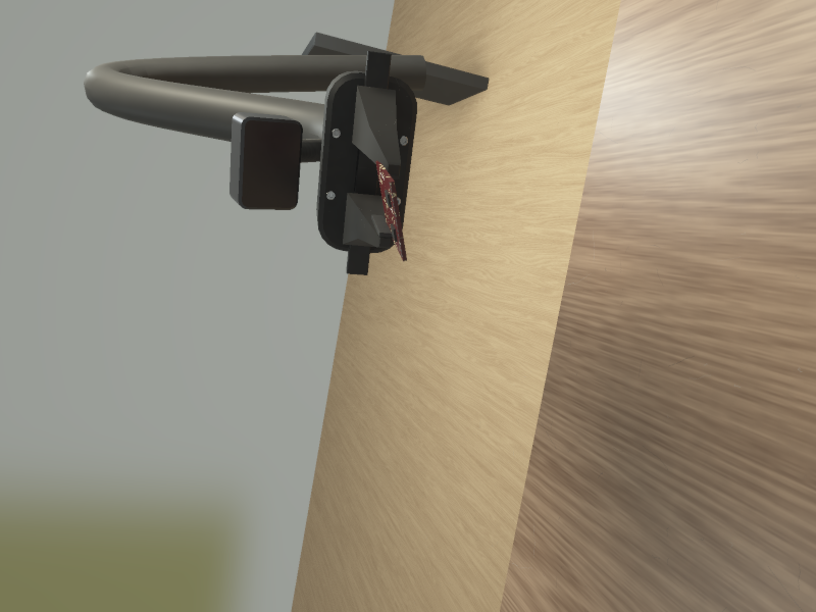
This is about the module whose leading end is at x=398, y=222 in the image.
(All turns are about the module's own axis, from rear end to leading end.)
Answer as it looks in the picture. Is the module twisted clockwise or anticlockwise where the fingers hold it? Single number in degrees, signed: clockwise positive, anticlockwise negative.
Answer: -16

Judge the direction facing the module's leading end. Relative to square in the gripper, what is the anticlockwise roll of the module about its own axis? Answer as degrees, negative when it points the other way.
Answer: 16
